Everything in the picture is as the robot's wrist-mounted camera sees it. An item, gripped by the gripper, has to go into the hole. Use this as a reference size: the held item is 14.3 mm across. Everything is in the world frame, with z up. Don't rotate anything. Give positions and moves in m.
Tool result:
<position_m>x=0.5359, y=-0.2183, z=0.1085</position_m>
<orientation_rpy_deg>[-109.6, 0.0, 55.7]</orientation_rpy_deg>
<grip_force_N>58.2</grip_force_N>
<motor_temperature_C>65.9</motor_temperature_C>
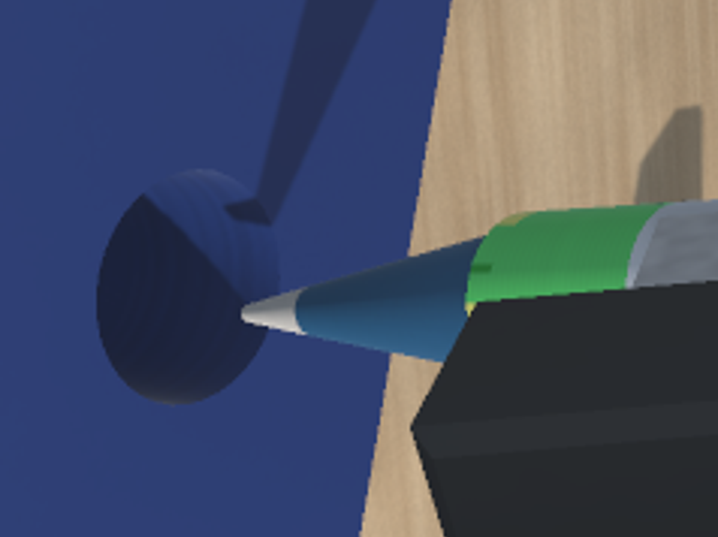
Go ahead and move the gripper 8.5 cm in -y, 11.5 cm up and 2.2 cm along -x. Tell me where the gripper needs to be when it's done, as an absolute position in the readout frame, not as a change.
x=0.5139, y=-0.3033, z=0.2235
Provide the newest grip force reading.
58.2 N
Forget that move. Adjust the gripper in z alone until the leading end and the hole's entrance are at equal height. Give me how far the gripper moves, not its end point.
x=0.0000, y=0.0000, z=-0.0022
